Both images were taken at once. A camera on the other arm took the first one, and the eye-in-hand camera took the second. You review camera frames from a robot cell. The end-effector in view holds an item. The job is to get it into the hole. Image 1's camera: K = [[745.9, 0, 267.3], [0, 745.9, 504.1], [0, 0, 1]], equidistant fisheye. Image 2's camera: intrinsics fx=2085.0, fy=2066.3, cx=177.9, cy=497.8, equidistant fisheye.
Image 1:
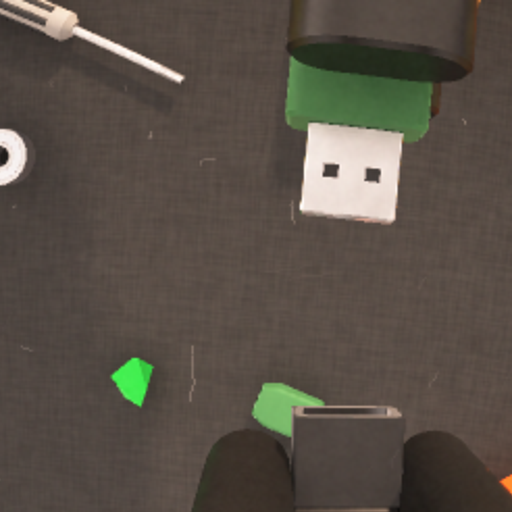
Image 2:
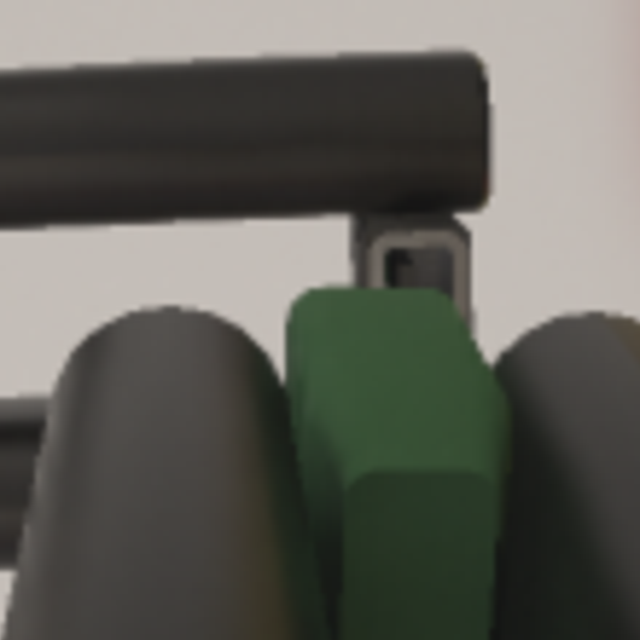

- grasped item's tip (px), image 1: [346, 217]
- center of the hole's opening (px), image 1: [347, 411]
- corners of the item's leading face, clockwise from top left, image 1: [299, 211], [394, 222], [390, 224], [300, 214]
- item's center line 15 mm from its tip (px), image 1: [357, 107]
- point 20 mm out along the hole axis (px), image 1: [349, 271]
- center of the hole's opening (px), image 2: [420, 328]
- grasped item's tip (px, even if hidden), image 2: [353, 378]
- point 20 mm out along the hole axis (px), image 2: [445, 373]
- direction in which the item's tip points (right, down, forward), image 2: [0.00, -0.32, 0.95]
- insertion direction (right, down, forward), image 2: [0.03, -0.24, 0.97]
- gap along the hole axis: 27.1 mm
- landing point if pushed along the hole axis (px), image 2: [334, 315]
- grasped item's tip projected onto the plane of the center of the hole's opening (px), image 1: [343, 421]
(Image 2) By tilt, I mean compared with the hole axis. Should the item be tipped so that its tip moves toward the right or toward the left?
Its tip should move toward the right.
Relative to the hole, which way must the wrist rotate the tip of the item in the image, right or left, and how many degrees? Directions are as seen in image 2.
Right, 2 degrees
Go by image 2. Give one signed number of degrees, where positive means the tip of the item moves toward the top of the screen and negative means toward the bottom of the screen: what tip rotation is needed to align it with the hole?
-5
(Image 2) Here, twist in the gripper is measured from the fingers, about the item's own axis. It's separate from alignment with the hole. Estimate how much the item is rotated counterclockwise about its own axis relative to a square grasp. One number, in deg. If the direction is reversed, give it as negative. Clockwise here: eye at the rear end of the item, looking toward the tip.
0
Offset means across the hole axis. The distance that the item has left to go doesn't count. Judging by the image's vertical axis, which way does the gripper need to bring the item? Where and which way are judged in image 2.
Down
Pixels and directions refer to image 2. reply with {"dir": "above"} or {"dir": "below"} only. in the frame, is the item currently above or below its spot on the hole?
{"dir": "above"}
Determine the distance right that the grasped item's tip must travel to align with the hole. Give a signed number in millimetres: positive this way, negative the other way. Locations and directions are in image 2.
6.7
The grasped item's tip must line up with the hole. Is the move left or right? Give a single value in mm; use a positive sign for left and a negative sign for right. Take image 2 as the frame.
-6.7
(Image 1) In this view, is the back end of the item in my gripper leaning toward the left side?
No
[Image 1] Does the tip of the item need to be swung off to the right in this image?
Yes.
